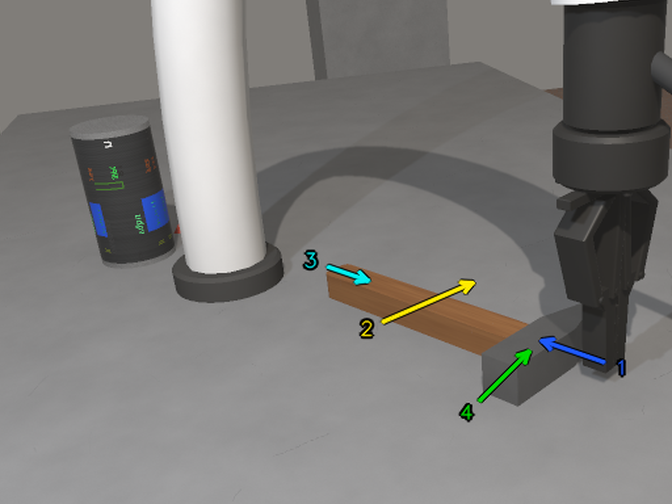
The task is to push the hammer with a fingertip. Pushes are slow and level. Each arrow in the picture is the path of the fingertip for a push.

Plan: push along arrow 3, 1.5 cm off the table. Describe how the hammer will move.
It slides along with almost no turn.
